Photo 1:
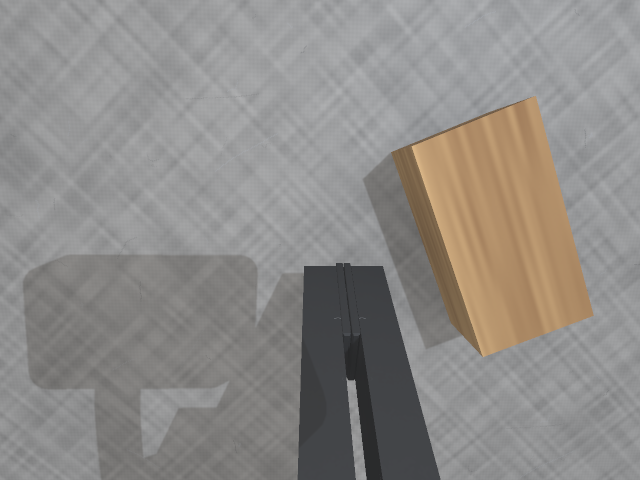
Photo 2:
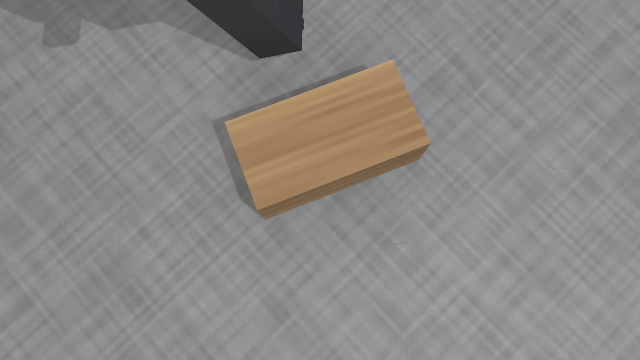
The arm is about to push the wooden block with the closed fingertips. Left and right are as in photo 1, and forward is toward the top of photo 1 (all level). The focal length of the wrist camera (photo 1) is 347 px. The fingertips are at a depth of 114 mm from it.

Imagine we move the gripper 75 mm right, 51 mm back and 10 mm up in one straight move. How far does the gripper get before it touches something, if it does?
About 34 mm

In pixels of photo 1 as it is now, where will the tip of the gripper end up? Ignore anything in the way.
[567, 440]

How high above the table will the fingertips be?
25 mm

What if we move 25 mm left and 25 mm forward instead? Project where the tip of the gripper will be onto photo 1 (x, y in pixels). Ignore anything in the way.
[262, 210]
